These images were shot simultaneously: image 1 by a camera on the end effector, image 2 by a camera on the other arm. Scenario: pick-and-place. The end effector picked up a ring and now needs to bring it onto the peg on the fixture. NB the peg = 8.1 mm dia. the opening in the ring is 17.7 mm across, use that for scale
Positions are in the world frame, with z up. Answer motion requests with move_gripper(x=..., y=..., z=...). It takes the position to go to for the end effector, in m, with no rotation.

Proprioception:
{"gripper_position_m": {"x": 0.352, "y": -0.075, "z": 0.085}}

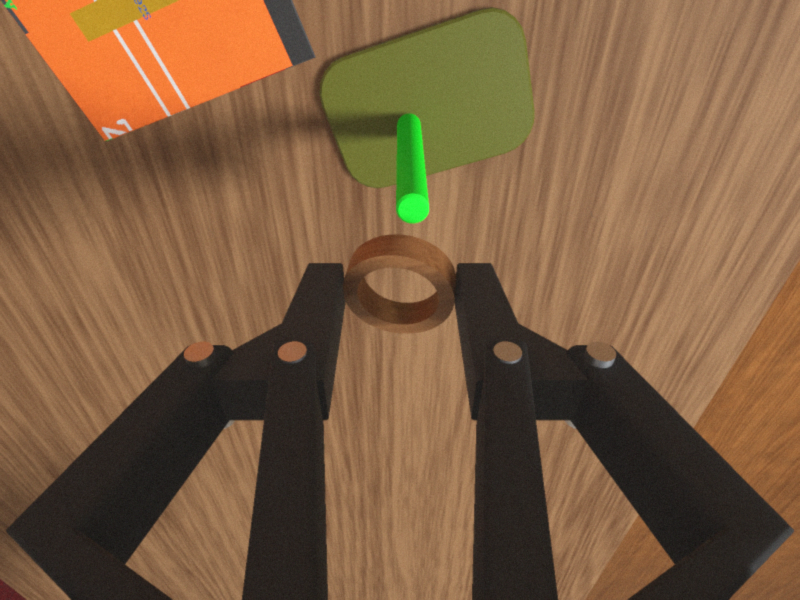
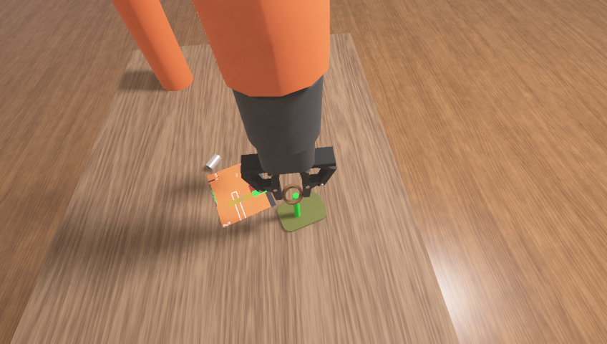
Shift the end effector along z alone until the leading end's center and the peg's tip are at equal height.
move_gripper(x=0.352, y=-0.075, z=0.068)
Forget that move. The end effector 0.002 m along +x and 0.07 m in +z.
move_gripper(x=0.354, y=-0.075, z=0.155)
